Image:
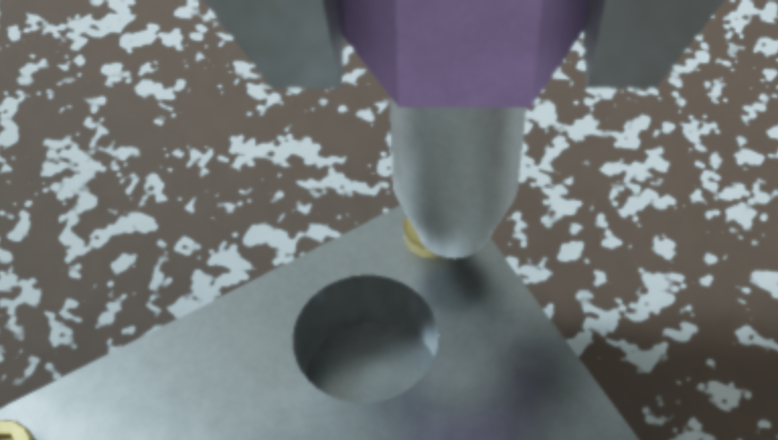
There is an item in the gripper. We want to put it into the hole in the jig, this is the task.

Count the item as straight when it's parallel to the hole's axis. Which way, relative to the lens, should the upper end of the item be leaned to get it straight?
Toward the lens
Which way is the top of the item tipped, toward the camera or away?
away
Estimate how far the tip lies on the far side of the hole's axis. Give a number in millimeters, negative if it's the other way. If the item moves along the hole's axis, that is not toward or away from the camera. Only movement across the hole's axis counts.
9.8
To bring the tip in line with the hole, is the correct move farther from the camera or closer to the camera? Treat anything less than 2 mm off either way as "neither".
closer
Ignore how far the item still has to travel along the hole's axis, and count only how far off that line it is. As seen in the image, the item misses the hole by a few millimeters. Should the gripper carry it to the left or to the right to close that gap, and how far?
To the left, 11.0 mm
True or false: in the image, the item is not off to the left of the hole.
True
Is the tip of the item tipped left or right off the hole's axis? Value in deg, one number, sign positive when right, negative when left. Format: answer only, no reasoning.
-2
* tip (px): (453, 228)
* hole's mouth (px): (365, 337)
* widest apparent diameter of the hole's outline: 146 px
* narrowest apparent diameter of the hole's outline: 127 px
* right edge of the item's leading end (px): (489, 227)
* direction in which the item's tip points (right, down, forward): [-0.03, 0.45, 0.89]
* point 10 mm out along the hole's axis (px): (357, 291)
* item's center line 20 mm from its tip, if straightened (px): (452, 109)
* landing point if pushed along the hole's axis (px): (454, 257)
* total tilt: 5°
